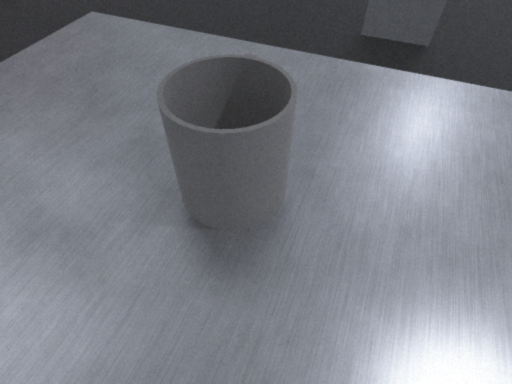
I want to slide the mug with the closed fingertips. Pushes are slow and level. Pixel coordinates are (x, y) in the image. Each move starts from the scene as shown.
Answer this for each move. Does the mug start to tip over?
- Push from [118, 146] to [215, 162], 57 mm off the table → No.
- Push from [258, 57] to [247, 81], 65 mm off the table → No.
